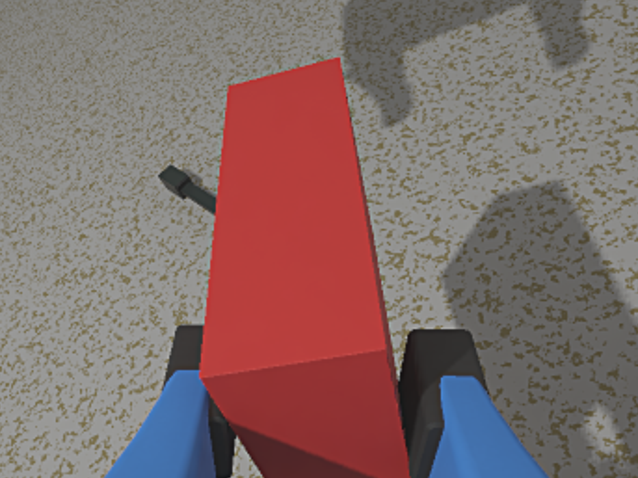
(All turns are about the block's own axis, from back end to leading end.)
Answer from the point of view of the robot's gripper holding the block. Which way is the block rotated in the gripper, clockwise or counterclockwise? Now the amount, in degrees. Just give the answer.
Counterclockwise, 14 deg
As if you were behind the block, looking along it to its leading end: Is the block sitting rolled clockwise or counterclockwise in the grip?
Counterclockwise
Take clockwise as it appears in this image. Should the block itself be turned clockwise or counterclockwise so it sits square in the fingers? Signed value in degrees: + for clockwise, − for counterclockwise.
14
